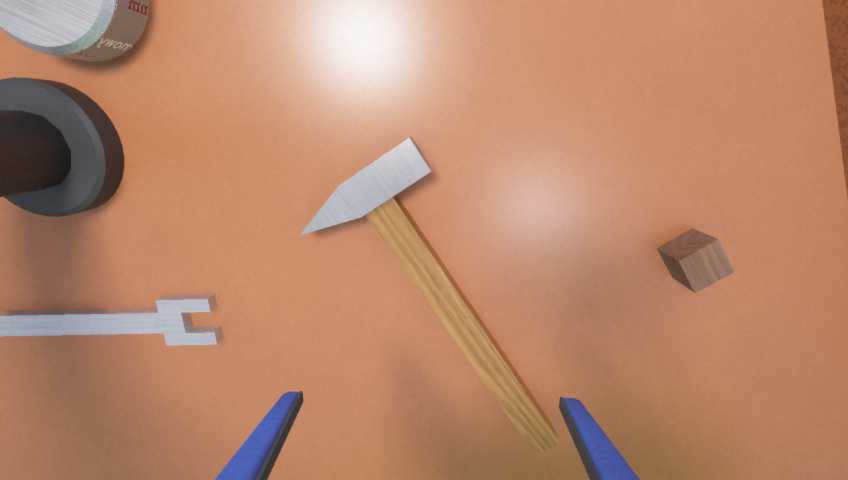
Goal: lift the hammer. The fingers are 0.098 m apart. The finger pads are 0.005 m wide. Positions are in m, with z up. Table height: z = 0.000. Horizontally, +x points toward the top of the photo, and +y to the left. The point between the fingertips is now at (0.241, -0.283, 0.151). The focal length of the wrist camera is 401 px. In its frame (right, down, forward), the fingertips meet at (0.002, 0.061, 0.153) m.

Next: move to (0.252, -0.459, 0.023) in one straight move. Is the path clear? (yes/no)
yes
